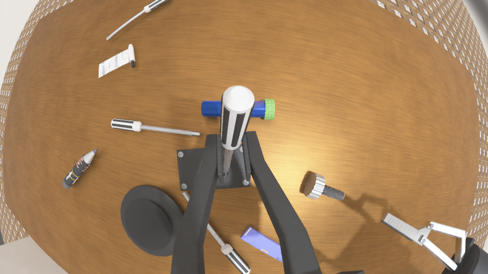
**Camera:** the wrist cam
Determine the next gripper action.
Swing the held driver's tail end 8 degrees left and 19 degrees toward the bottom of the picture, pivoting on its leading end. Move the held driver 4 mm left and 5 mm toward the bottom of the picture. Then guide it straight in.
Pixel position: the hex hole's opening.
(222, 174)
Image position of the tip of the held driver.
(225, 170)
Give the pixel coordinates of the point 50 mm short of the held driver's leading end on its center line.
(228, 156)
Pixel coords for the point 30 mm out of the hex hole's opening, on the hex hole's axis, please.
(217, 178)
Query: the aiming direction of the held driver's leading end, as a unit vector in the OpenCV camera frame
[-0.14, 0.40, 0.90]
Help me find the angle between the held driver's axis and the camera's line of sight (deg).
13 degrees
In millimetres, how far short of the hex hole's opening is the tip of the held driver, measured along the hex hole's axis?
Unclear when looking along the axis: roughly 0 to 11 mm. A side view would help.
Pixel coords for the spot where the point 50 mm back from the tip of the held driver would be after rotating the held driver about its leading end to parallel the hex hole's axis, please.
(218, 176)
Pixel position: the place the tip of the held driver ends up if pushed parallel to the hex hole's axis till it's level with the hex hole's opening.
(226, 169)
